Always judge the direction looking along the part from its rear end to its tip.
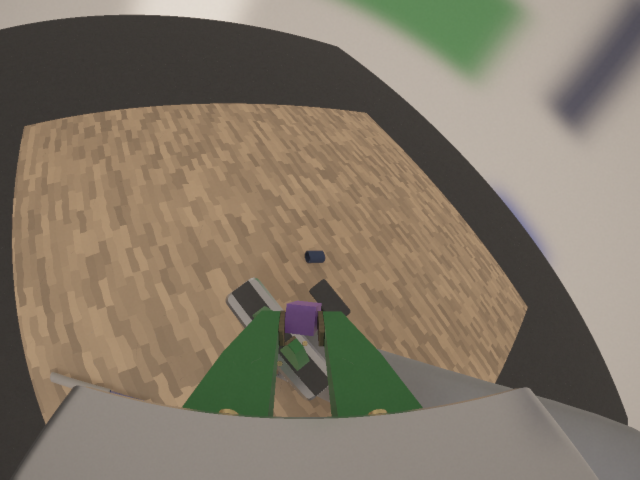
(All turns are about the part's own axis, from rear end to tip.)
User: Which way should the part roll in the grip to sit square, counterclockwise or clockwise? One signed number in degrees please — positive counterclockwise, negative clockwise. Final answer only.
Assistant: 5

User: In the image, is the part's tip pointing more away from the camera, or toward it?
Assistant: away
